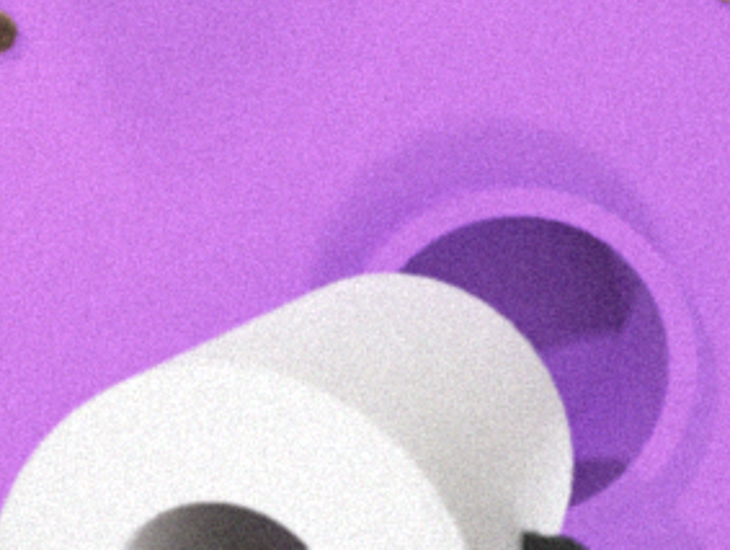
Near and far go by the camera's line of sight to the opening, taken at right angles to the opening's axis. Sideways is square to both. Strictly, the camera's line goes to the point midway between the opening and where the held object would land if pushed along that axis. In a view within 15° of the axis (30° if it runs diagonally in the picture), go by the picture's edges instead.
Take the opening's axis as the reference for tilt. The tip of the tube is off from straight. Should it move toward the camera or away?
toward

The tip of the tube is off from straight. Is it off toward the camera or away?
away

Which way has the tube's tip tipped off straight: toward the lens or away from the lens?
Away from the lens, by 18°.

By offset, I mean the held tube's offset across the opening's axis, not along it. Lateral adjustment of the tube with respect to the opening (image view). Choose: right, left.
Right

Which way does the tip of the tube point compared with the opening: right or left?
Right

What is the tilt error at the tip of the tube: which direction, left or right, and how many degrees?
Right, 12°

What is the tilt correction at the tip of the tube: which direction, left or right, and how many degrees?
Left, 12°
